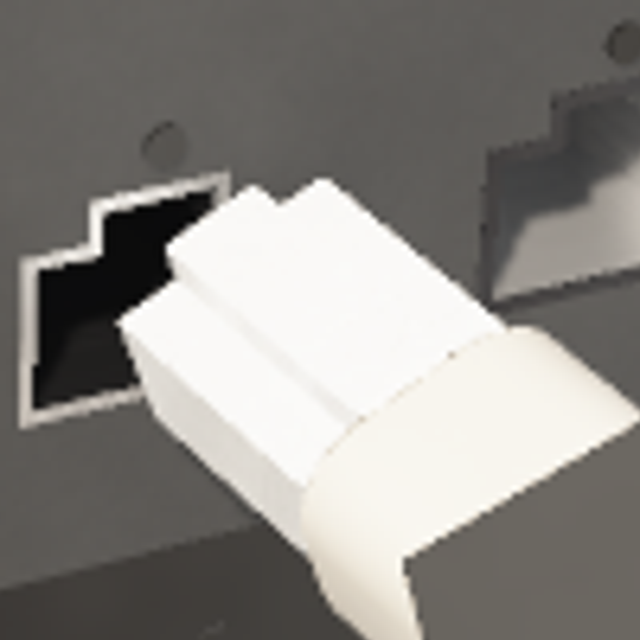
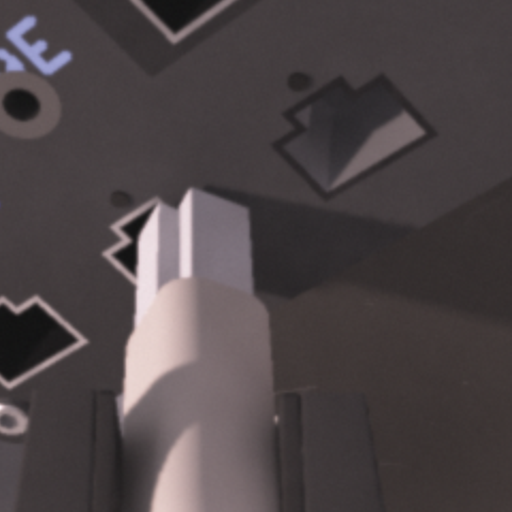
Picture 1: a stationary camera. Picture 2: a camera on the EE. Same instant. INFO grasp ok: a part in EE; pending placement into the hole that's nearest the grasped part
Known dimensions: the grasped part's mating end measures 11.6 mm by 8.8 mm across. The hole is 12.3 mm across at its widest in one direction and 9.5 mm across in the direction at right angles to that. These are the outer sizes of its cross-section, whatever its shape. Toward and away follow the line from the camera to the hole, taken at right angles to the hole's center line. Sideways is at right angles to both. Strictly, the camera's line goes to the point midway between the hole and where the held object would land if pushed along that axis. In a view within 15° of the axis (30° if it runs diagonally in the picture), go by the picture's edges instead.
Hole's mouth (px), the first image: [154, 313]
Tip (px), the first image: [235, 294]
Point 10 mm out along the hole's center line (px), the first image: [265, 416]
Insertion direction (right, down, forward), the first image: [-0.41, -0.44, 0.80]
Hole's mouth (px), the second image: [173, 250]
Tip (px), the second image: [196, 235]
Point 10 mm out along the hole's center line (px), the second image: [160, 310]
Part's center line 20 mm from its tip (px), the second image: [197, 366]
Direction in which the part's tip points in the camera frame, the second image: [0.05, -0.61, 0.79]
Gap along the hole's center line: 0.7 mm
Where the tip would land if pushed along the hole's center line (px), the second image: [196, 231]
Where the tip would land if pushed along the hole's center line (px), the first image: [227, 287]
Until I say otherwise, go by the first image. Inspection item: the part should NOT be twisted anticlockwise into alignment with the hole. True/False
True
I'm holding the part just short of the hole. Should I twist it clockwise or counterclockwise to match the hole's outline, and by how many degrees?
Clockwise, 23 degrees.
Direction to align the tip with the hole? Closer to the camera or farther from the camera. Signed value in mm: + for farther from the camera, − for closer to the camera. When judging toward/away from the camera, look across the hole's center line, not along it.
-2.2
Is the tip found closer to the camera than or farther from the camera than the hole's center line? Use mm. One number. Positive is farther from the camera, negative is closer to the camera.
2.2
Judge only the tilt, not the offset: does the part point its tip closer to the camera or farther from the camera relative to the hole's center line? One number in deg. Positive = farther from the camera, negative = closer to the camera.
-7
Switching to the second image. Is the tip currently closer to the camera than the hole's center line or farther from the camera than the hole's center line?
Closer
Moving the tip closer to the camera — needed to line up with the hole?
No
